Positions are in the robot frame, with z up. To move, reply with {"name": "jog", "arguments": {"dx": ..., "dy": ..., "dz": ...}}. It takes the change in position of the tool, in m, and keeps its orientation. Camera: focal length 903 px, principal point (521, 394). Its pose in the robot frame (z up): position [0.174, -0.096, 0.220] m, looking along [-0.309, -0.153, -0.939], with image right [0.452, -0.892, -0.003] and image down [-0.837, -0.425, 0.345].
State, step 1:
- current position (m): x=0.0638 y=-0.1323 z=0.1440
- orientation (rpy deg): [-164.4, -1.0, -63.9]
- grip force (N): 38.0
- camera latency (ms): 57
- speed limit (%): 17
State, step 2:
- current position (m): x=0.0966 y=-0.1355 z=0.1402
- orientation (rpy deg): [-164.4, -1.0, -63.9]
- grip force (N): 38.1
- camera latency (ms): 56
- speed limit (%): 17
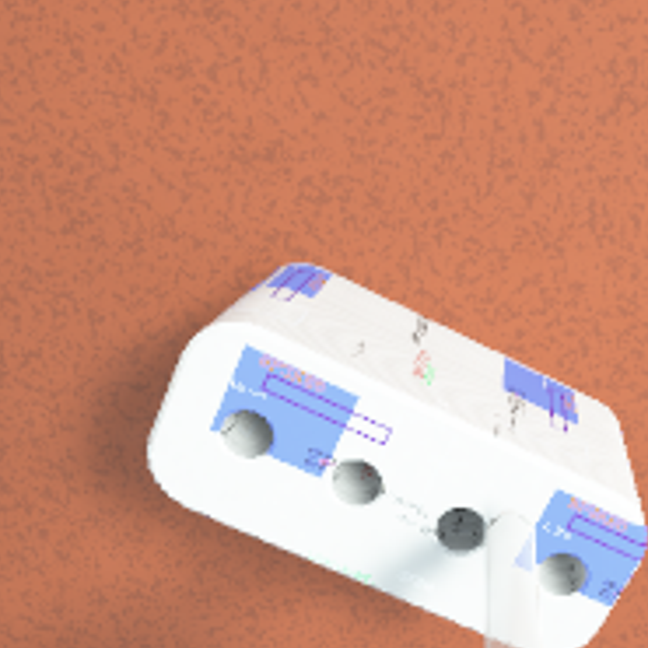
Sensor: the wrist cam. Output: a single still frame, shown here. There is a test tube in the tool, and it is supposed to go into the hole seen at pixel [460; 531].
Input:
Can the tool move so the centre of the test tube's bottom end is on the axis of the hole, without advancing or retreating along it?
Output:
{"name": "jog", "arguments": {"dx": -0.0096, "dy": 0.0064, "dz": 0.0000}}

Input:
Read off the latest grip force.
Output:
38.1 N
